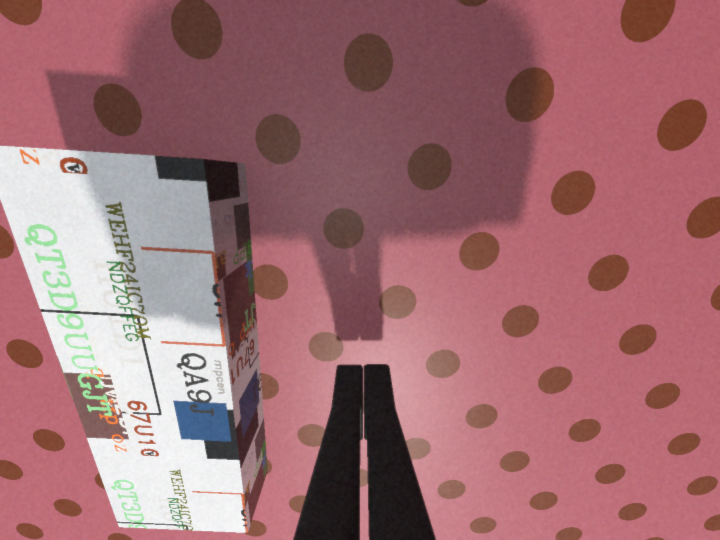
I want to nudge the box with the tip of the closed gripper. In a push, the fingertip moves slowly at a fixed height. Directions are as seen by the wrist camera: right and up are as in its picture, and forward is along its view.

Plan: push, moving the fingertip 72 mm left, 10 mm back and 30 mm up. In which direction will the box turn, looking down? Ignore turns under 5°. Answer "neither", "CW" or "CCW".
CCW

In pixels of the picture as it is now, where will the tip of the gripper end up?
(121, 292)

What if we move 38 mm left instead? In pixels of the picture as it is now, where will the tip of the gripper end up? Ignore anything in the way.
(248, 379)

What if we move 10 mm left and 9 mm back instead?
(330, 391)

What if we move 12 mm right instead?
(400, 379)

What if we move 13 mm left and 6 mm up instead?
(322, 360)

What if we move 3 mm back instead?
(363, 382)
